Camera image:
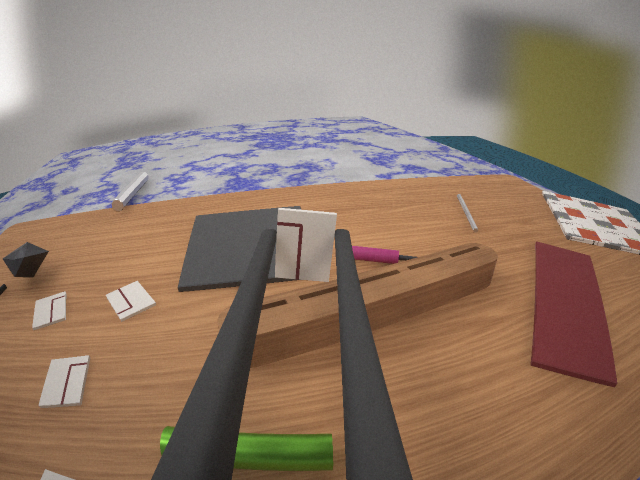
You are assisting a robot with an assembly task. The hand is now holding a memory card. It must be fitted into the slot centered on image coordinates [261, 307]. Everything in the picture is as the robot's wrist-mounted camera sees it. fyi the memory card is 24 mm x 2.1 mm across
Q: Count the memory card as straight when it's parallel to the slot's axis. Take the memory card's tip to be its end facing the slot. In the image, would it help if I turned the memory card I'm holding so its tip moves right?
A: Yes
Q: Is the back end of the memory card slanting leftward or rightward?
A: It slants rightward.
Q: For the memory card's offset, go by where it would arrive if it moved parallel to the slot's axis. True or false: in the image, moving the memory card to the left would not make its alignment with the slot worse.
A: True
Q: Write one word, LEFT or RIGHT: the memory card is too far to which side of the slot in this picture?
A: RIGHT
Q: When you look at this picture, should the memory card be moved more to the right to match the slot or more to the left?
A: left
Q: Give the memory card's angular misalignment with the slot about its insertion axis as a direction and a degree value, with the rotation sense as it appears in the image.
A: clockwise 24 deg
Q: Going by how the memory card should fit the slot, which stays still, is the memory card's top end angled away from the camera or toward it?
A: The top end is angled 3 degrees away from the camera.
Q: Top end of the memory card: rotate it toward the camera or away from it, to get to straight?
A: Toward
